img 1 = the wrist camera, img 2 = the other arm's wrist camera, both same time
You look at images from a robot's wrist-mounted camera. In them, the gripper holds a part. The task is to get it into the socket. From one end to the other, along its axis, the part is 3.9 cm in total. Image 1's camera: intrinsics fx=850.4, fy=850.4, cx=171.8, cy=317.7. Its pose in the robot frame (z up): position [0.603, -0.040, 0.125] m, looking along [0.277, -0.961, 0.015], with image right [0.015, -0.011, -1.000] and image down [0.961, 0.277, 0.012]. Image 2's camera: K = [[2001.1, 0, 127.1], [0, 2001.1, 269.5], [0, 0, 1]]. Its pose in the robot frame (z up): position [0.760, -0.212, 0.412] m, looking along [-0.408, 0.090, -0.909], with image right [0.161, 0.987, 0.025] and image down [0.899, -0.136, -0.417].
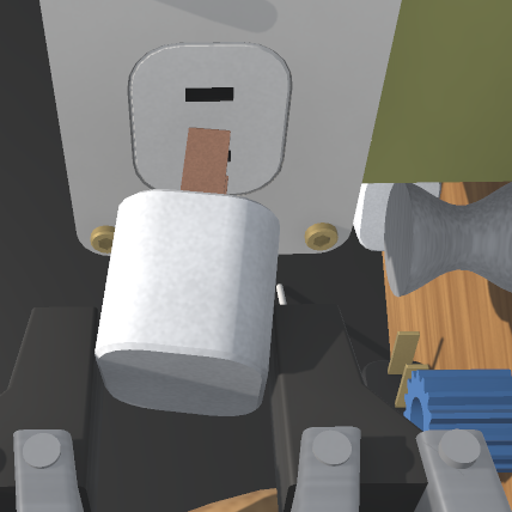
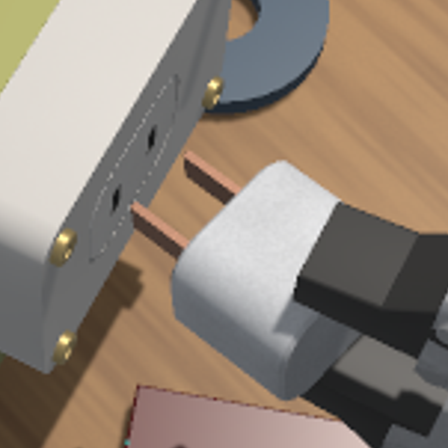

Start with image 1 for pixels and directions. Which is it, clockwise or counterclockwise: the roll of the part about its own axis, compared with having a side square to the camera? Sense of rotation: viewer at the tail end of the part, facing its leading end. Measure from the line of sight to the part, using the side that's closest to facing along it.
counterclockwise
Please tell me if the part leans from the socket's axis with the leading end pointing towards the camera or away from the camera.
towards
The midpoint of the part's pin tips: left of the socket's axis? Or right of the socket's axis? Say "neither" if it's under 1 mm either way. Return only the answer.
neither
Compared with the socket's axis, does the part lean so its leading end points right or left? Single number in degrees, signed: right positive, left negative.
8
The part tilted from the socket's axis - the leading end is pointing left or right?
right
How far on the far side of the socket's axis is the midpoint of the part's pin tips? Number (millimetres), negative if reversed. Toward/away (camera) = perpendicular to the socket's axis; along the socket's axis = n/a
1.0
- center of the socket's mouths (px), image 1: [209, 126]
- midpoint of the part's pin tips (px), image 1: [209, 153]
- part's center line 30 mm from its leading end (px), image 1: [188, 329]
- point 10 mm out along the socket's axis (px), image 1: [210, 170]
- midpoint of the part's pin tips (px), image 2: [159, 187]
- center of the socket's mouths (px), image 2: [133, 169]
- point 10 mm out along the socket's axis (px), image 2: [188, 195]
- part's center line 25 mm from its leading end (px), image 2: [276, 274]
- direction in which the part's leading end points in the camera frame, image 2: [-0.73, -0.57, 0.38]
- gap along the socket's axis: 5.2 mm
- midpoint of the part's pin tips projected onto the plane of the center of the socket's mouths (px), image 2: [131, 173]
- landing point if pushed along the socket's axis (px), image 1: [208, 131]
